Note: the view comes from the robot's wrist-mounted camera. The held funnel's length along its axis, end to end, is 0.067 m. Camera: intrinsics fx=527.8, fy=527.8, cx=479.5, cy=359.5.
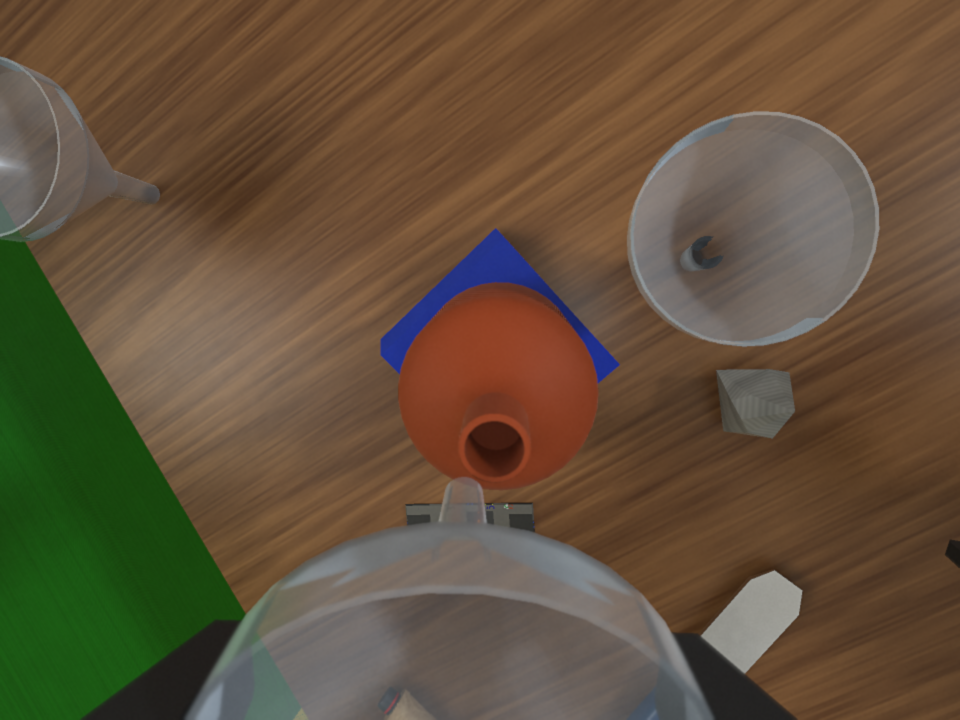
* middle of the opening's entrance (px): [494, 449]
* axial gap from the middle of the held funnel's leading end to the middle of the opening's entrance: 3 mm
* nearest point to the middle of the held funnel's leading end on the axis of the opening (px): [494, 455]
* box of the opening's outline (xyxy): [464, 421, 524, 477]
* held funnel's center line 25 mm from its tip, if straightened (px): [452, 561]

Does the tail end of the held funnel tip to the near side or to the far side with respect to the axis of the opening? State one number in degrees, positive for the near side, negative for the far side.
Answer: -1

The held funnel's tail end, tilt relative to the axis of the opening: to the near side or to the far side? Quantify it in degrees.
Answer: 1° to the far side

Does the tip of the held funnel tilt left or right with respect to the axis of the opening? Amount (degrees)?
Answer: 4° left

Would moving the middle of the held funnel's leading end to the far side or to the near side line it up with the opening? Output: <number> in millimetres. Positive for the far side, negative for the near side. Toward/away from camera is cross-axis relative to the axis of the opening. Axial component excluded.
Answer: -10
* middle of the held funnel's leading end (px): [463, 494]
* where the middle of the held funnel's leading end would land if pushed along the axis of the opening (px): [464, 487]
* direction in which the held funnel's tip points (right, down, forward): [-0.01, -0.25, 0.97]
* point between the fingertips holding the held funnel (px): [457, 660]
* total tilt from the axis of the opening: 4°
